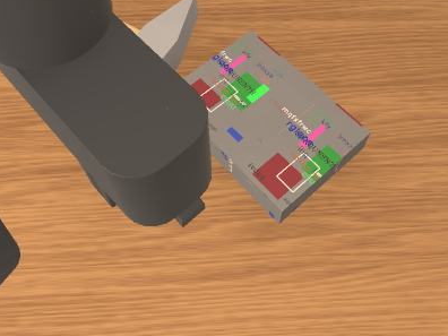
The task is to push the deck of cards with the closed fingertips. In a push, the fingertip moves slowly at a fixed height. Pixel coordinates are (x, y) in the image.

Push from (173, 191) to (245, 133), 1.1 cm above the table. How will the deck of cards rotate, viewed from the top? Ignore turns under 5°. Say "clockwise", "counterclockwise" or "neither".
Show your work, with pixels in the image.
In the image, it goes mostly right.
The center of mass is at (264, 120).
The push's line passes through the center of mass.
Pushing right, through the center of mass, slides it with almost no turn.
Answer: neither
